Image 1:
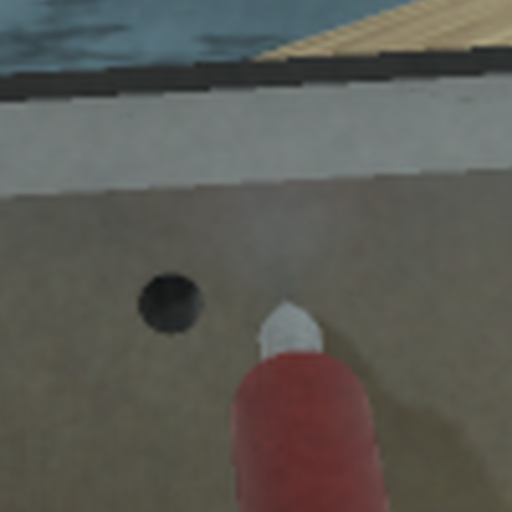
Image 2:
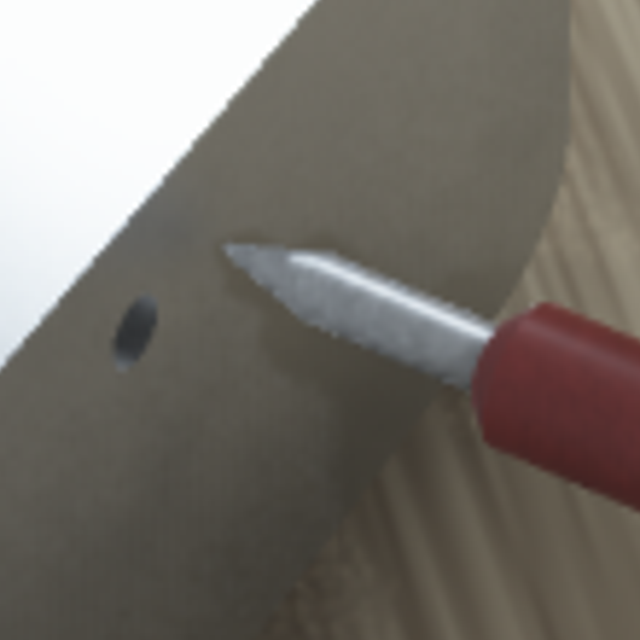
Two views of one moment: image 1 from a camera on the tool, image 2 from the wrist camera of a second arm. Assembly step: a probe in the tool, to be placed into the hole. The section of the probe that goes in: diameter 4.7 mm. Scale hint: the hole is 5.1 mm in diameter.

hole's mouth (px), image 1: [171, 303]
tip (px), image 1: [285, 304]
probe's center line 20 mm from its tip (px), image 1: [298, 403]
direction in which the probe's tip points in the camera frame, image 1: [-0.04, -0.26, 0.97]
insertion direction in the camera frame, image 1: [-0.04, -0.26, 0.97]
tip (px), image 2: [226, 247]
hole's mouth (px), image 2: [135, 332]
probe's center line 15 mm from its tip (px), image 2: [424, 333]
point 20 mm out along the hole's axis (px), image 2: [405, 451]
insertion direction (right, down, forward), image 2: [-0.88, -0.39, 0.28]
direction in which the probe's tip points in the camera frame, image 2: [-0.88, -0.39, 0.28]
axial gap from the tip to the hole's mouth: 1.1 mm
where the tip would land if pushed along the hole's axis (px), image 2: [212, 241]
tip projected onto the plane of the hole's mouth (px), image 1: [284, 299]
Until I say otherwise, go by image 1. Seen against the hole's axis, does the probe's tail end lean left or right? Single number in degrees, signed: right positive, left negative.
0
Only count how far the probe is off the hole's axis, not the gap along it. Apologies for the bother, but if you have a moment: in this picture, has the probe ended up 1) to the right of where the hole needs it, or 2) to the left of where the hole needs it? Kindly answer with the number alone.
1
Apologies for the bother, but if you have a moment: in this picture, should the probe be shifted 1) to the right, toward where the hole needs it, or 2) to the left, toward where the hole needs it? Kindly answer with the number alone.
2
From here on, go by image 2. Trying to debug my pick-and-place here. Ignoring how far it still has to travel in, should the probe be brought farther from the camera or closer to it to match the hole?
Closer
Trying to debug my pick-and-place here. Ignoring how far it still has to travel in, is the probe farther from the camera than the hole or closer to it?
Farther
